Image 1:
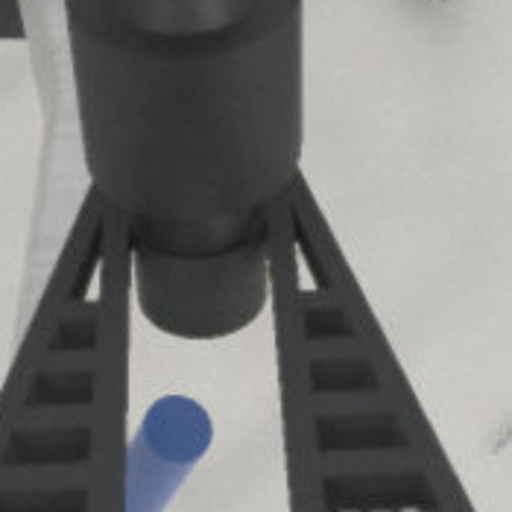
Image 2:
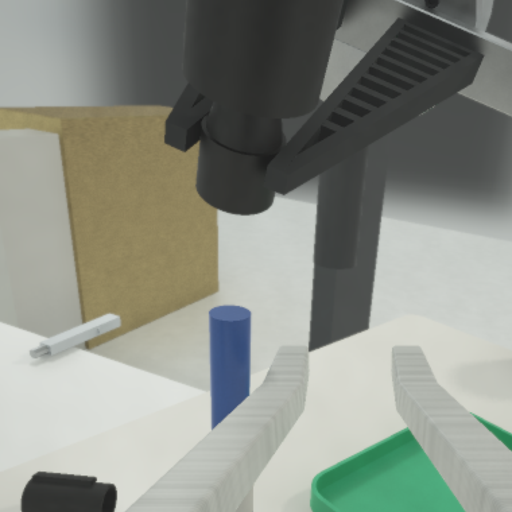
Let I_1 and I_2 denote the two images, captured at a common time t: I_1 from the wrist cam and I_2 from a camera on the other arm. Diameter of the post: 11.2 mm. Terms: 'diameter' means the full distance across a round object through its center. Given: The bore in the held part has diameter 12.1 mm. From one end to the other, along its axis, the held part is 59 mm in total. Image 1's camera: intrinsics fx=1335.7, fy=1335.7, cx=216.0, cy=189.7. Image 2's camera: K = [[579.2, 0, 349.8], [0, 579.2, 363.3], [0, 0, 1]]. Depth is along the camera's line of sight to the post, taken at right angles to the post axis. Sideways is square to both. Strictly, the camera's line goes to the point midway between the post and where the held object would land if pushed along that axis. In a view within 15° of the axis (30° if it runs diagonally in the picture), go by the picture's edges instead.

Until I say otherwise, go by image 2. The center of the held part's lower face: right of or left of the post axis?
Right
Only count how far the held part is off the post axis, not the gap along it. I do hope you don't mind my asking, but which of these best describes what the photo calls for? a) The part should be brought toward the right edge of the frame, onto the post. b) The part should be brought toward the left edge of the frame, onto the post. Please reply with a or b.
b
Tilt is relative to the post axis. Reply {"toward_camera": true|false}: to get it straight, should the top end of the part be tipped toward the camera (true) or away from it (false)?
{"toward_camera": false}
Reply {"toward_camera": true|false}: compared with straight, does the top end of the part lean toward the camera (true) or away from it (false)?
{"toward_camera": true}
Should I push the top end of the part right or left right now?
Left
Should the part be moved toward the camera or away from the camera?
away from the camera
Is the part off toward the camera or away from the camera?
toward the camera
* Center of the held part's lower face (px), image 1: (202, 292)
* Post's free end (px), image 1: (178, 428)
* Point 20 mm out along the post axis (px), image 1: (209, 379)
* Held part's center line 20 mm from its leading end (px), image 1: (195, 182)
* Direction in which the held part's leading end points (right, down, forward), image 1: [0.04, 0.75, 0.66]
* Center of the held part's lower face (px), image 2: (235, 191)
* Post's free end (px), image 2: (230, 312)
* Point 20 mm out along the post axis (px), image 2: (230, 239)
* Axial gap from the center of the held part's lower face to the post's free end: 33.3 mm
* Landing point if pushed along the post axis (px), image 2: (235, 324)
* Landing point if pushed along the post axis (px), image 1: (151, 385)
